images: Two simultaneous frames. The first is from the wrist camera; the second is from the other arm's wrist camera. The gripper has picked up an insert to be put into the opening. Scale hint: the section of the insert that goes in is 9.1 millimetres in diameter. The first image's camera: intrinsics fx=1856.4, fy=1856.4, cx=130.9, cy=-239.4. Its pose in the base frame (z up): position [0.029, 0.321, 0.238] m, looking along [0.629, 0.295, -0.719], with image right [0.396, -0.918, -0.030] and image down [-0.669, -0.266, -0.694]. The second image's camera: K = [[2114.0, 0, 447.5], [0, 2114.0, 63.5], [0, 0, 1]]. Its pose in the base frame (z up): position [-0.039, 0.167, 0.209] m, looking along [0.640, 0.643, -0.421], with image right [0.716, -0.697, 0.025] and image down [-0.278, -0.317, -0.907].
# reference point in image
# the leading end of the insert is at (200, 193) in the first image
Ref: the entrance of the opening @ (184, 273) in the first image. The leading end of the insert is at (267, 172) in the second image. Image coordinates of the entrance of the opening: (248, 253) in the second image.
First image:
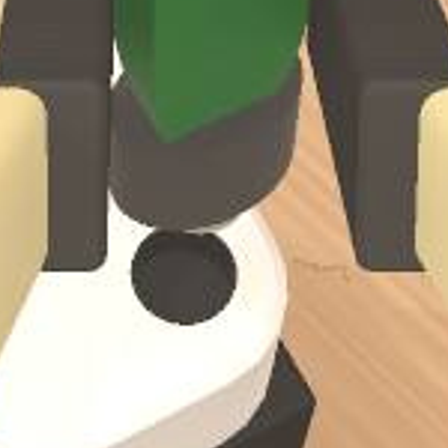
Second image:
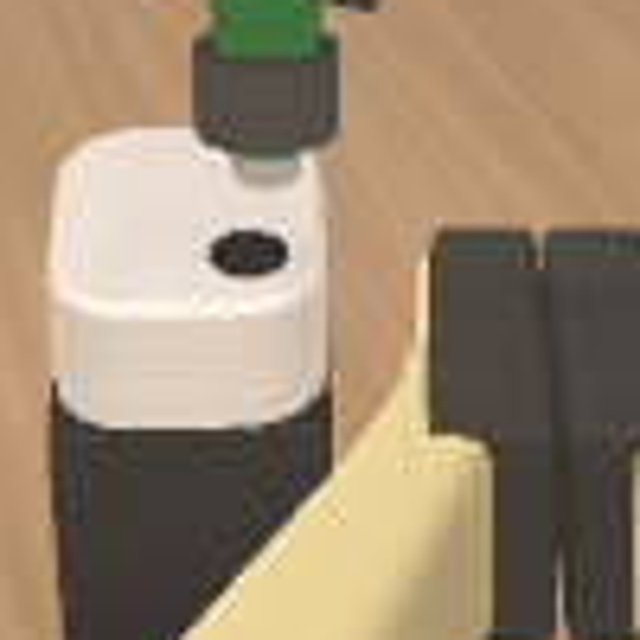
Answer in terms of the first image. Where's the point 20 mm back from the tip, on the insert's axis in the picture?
(206, 82)

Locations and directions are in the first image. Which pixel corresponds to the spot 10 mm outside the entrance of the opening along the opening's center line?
(188, 231)

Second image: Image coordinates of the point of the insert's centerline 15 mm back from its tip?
(266, 70)

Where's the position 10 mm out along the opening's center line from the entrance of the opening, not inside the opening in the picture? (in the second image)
(247, 191)

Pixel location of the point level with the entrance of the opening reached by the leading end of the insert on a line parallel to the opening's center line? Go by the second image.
(267, 241)

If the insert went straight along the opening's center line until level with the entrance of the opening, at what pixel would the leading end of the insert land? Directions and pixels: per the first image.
(194, 241)

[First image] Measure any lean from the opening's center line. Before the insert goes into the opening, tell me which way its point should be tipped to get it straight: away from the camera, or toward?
Away

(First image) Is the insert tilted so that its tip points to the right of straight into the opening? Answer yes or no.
yes

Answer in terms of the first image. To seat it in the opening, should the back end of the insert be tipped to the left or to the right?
right

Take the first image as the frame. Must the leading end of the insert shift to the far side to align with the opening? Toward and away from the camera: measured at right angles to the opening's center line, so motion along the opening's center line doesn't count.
no

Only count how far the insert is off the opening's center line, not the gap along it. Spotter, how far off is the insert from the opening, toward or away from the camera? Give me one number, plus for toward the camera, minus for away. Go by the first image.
-4 mm

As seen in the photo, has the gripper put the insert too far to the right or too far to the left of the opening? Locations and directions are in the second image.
It has put it too far to the right.

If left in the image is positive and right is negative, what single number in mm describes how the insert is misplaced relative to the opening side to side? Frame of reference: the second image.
-3 mm

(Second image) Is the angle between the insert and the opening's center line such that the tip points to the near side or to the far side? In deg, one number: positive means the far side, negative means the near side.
-3.7

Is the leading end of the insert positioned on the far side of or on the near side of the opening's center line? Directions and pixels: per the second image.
far side

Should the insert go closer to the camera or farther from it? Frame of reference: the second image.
Closer
